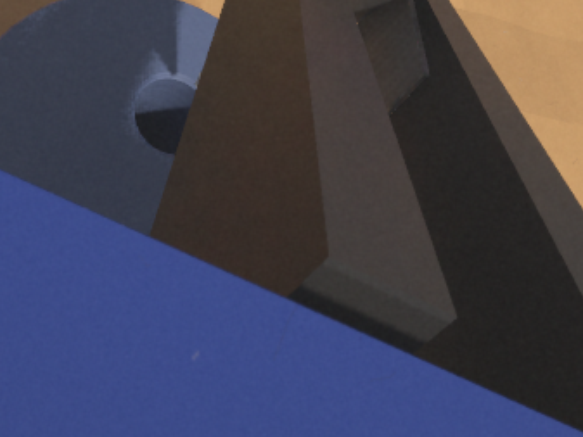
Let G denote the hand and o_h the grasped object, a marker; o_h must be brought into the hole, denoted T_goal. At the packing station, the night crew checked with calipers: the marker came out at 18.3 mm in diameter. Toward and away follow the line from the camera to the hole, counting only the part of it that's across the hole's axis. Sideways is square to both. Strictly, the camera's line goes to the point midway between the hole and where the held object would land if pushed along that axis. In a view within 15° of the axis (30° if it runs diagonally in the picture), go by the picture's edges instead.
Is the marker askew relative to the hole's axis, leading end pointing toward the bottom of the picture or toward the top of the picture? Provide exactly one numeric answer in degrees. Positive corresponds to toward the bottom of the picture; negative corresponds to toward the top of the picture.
-3

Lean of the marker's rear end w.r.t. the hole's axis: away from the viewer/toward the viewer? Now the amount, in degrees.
away, 1°

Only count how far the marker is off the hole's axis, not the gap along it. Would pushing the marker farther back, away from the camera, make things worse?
Yes

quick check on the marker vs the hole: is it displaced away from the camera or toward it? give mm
away from the camera, 4.9 mm
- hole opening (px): x=174, y=113
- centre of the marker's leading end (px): x=198, y=84
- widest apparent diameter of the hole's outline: 79 px
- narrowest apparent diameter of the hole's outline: 70 px
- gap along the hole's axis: 9.0 mm
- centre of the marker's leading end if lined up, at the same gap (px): x=188, y=100
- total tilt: 4°
